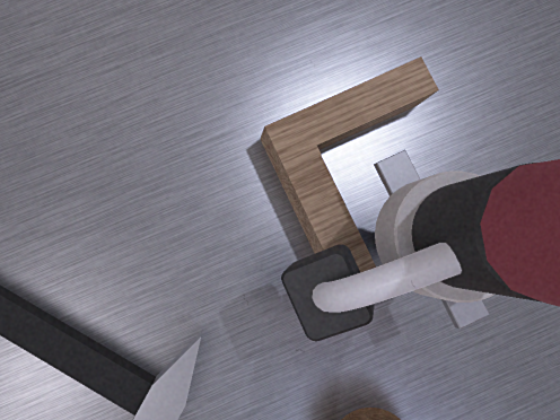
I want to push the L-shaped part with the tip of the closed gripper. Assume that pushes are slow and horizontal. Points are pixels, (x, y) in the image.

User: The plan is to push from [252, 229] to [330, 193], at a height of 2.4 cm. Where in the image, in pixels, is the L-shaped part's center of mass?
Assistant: [335, 159]

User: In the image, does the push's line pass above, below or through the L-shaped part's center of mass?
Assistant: Below it

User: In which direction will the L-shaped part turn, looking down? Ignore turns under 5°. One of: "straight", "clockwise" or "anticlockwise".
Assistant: anticlockwise
